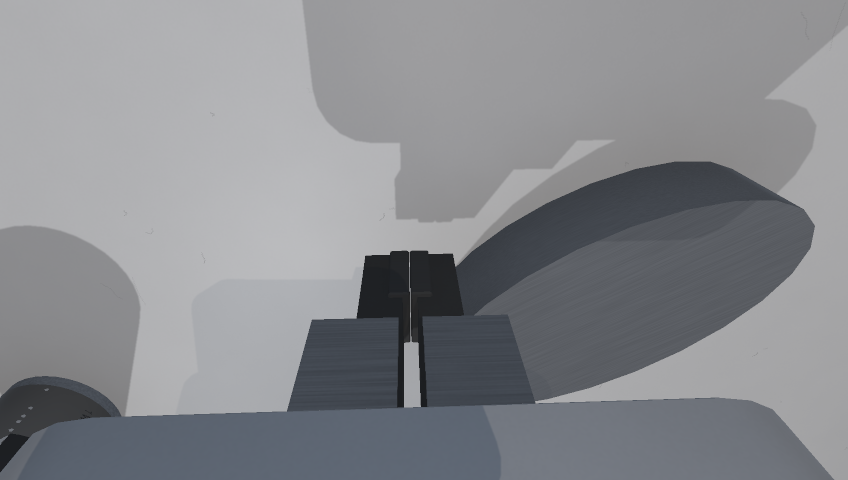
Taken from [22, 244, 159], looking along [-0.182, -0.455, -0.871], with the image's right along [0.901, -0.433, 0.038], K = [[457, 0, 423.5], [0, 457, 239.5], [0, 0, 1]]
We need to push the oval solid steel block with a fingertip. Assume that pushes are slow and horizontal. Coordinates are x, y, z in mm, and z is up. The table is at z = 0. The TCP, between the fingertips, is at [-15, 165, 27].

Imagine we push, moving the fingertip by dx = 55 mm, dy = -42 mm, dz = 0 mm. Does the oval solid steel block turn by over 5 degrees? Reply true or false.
true

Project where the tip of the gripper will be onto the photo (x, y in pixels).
[596, 300]

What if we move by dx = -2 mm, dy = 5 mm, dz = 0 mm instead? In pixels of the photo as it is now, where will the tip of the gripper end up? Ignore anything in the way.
[399, 265]
